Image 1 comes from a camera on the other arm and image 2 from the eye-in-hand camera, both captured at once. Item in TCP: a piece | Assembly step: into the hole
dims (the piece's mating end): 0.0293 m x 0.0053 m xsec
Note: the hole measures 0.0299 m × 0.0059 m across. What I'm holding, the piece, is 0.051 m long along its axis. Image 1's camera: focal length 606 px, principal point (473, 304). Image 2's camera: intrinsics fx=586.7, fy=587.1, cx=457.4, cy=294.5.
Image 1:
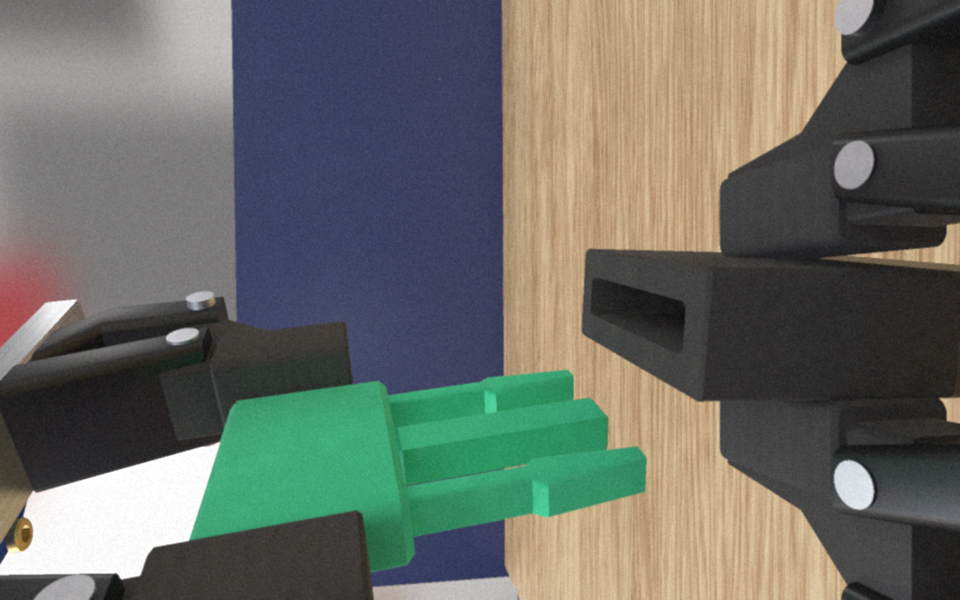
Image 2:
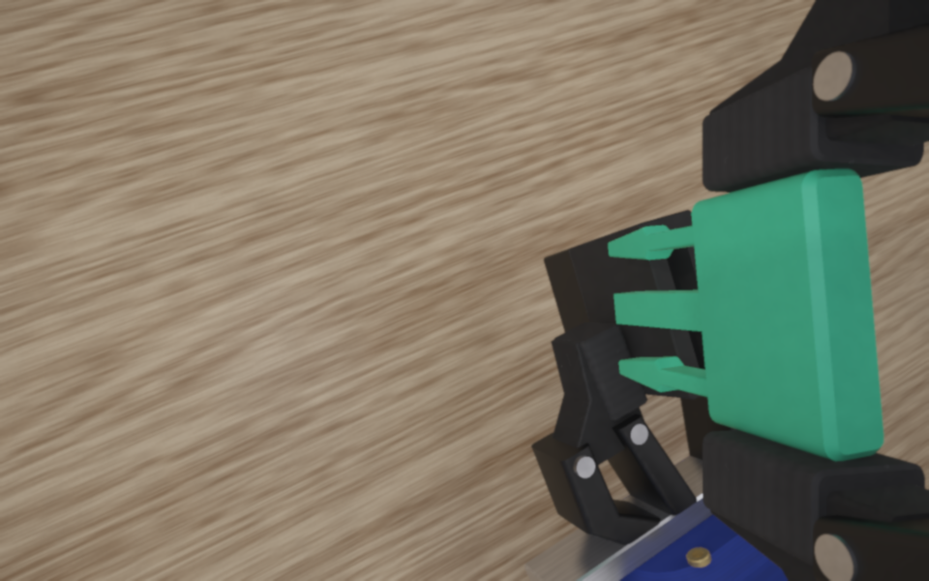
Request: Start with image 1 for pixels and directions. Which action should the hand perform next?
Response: Swing the piece's back end 8° up in the image, pivoting on its leading end. Turn it 10° counterclockwise, as seen from its back end. Shift the piece 15 mm up in the image and 8 mm towards the camera. Then slide it straight in.
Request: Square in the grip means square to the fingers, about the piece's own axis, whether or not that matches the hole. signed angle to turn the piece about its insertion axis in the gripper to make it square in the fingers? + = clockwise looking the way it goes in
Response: +6°
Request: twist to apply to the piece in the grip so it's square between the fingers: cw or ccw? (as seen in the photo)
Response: cw
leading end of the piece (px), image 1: (600, 422)
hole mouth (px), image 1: (629, 309)
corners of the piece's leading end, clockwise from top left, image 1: (567, 368), (647, 457), (645, 494), (566, 397)
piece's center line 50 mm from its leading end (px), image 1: (227, 484)
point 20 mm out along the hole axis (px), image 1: (479, 307)
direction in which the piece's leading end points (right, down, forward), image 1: [0.97, -0.12, 0.19]
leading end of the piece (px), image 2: (626, 307)
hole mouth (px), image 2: (691, 302)
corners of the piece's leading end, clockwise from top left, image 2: (607, 242), (632, 240), (644, 371), (620, 375)
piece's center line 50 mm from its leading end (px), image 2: (841, 314)
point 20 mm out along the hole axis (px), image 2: (769, 293)
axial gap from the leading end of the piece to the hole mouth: 2 mm
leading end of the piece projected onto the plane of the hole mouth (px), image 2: (621, 307)
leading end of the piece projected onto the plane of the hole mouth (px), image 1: (611, 422)
